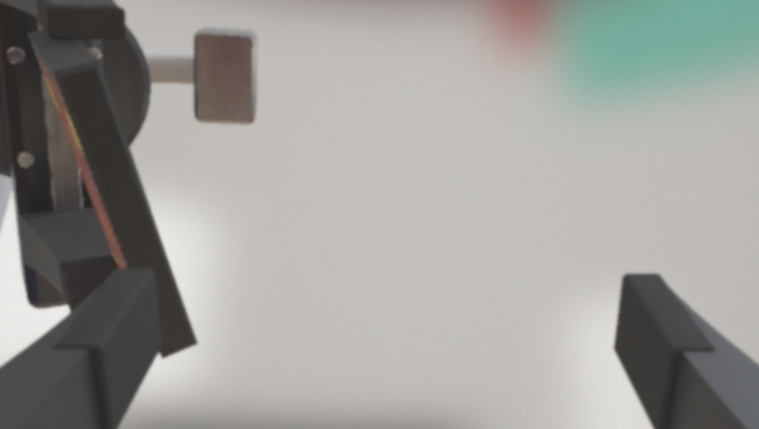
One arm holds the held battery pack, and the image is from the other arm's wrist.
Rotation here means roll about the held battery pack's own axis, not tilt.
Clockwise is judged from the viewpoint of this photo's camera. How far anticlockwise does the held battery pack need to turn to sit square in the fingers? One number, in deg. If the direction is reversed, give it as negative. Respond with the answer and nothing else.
-15
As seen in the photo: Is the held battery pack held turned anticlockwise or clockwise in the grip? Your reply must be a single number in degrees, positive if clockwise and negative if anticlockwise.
-15
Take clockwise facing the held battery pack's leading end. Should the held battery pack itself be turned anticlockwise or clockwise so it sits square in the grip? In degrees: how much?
15° clockwise
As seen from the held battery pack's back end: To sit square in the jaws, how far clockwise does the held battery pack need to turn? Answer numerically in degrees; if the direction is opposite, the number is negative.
-15
